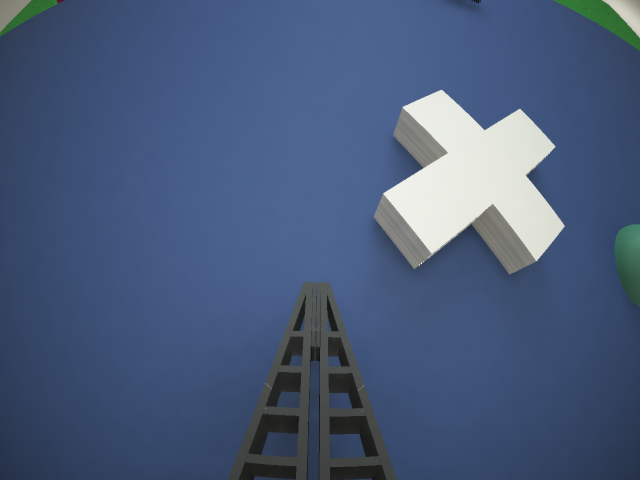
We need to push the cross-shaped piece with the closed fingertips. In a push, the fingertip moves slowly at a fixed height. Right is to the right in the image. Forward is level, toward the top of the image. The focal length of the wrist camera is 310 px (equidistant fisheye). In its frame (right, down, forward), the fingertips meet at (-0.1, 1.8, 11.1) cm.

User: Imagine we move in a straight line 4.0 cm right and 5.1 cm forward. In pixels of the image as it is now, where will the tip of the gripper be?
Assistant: (408, 171)

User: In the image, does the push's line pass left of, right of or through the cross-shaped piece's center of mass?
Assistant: Left of it

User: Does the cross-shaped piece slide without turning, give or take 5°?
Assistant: No.
